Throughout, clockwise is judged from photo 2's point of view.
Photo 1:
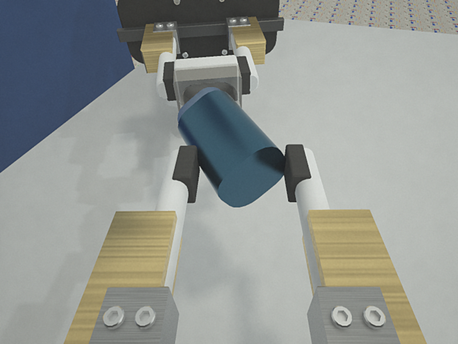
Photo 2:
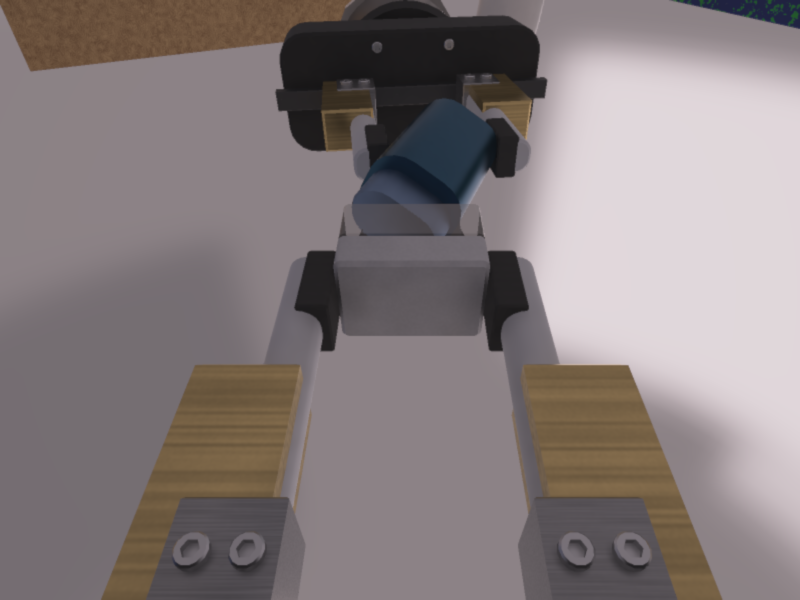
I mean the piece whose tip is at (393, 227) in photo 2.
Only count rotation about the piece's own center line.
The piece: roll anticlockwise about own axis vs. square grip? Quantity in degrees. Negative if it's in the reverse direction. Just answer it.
-28
